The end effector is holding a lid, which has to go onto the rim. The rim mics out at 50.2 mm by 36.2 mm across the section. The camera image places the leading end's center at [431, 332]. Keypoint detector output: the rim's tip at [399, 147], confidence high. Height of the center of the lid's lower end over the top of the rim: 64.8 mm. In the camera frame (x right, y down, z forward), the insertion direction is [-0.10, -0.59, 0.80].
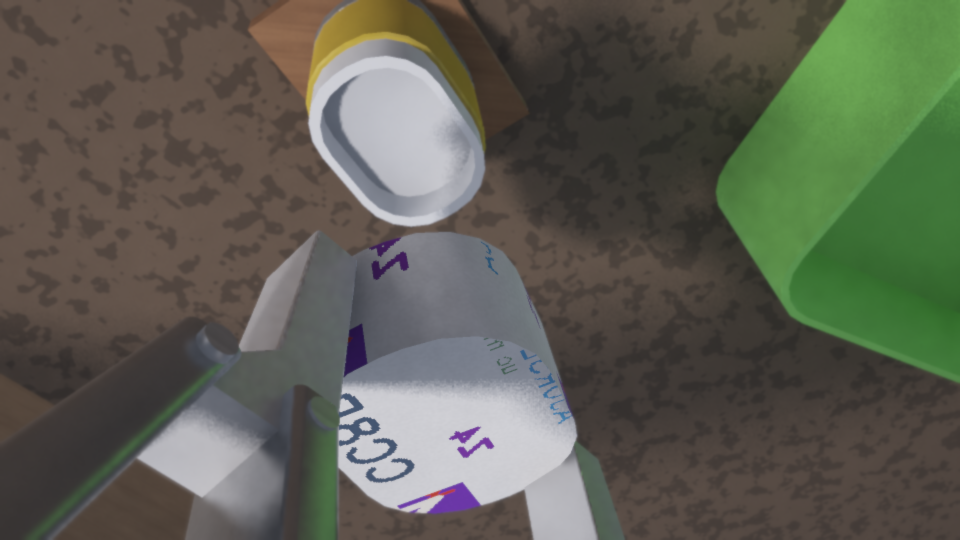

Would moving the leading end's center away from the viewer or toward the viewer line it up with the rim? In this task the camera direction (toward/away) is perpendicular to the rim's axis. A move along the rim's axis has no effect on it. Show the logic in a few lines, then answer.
Leading end at [431, 332], rim at [399, 147]
Gap along the axis ≈ 64.8 mm
Pushed straight on, it lands at [418, 173]
Its miss has a component of 27.6 px away from the viewer
Scale that way ≈ 3.37 px/mm
Offset = 27.6 / 3.37 = 8.2 mm
Answer: Toward
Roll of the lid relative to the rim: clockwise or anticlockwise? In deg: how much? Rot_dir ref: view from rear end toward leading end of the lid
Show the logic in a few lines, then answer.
Across its leading end, its midline runs from [337, 369] to [528, 295]
Matched to the rim, that would run from [347, 378] to [521, 284]
So it's rolled about 11° clockwise
Answer: Clockwise, 11°
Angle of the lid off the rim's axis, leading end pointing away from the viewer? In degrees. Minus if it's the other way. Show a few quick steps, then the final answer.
If it were straight, the lid would be seen about 41° from end-on
It's seen about 51° from end-on
Its rear end leans 51 - 41 = 10° away from the viewer, so its leading end points toward the viewer
Answer: -10
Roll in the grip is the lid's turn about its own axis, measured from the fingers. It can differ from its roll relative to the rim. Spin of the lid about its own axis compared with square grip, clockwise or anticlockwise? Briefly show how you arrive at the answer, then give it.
Across its leading end, its midline runs from [337, 369] to [528, 295]
Square in the fingers, that would run from [361, 386] to [509, 273]
So it's rolled about 23° clockwise
Answer: Clockwise
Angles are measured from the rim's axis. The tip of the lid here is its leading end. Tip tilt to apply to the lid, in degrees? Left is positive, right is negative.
-6°
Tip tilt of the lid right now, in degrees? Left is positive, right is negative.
+6°
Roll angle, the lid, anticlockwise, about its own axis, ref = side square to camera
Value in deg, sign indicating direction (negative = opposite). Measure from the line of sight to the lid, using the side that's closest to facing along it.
+14
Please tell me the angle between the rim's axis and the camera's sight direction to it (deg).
28°
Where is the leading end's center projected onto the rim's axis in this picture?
[407, 302]
